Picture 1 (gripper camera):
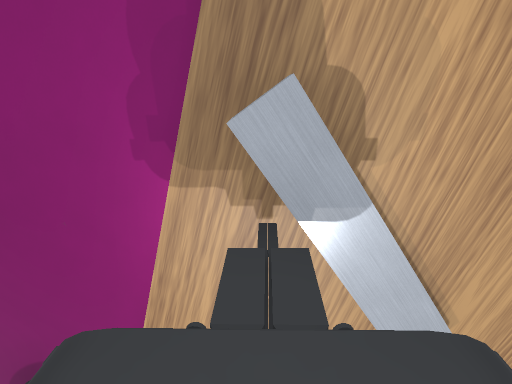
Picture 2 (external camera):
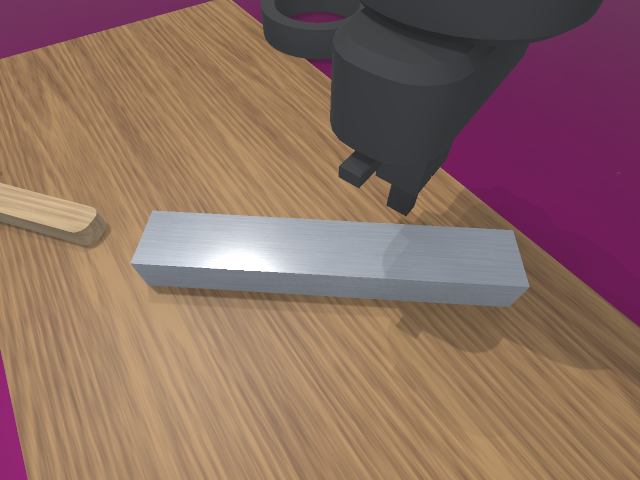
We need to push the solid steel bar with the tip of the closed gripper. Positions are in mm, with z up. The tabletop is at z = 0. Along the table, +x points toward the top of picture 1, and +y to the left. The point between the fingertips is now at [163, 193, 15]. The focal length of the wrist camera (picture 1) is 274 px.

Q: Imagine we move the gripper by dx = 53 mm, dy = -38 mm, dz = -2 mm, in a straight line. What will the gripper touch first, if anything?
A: The solid steel bar
